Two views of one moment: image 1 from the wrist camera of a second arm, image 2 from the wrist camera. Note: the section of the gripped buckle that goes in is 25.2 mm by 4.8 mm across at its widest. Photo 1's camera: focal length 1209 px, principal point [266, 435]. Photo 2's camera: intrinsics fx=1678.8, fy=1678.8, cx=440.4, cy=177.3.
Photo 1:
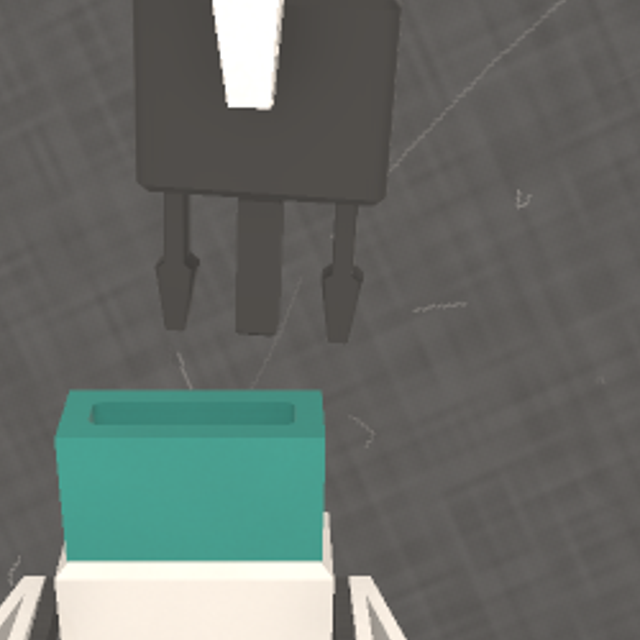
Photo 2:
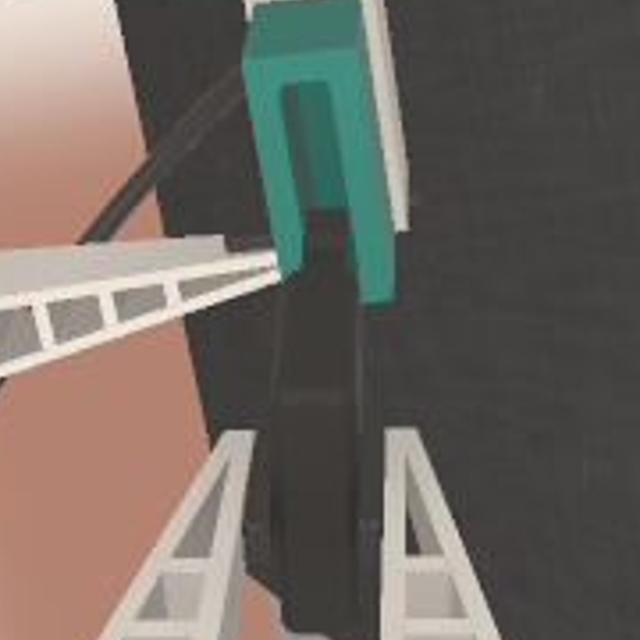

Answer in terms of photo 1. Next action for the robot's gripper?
Roll the gripped buckle 7° anticlockwise, as seen from its rear end. Shift the gripped buckle 8.4 mm to the left. Then slide it straight in.
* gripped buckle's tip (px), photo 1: [257, 329]
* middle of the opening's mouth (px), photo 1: [192, 413]
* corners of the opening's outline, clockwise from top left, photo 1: [93, 402], [295, 402], [296, 424], [87, 424]
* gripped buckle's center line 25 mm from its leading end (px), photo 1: [263, 128]
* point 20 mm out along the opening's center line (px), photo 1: [188, 266]
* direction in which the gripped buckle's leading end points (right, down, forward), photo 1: [-0.03, 0.88, 0.48]
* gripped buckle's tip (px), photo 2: [330, 294]
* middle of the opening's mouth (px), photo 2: [319, 184]
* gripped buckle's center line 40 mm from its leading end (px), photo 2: [317, 522]
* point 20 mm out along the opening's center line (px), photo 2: [310, 267]
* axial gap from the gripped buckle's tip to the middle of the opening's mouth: 11.6 mm
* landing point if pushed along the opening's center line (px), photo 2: [334, 245]
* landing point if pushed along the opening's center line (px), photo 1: [257, 411]
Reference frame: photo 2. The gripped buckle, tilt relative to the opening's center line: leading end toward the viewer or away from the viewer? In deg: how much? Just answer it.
toward, 2°
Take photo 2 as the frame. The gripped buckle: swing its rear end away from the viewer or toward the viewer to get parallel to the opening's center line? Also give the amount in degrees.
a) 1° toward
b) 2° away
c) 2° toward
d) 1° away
c
